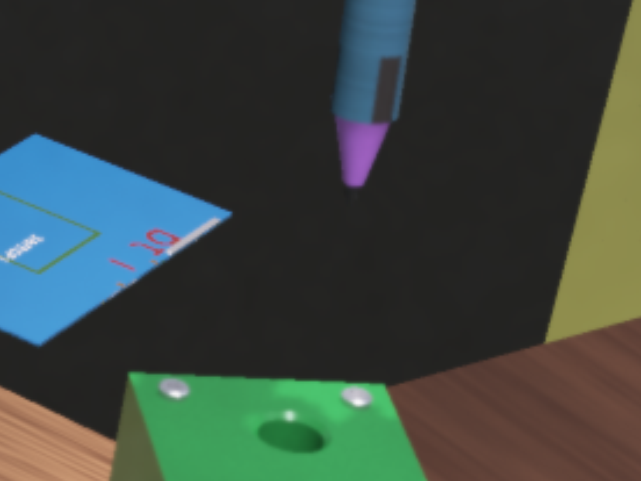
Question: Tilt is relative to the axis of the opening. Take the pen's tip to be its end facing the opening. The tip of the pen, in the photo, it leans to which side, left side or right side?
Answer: right

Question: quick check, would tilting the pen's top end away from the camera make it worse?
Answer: yes

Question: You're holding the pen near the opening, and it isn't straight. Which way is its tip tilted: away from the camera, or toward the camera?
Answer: toward

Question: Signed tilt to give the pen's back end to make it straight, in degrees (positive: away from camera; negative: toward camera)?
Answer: -5.1°

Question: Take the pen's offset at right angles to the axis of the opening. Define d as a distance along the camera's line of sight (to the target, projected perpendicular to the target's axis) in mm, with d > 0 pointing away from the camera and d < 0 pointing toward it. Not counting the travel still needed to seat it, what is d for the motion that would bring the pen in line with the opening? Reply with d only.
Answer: -3.0

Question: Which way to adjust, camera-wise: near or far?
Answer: Near.

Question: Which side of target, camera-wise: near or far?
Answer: Far.

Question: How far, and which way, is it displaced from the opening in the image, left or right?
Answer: 1.3 mm right

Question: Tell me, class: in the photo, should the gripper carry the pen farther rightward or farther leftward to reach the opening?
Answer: It should carry it farther leftward.

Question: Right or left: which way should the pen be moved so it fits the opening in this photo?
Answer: left
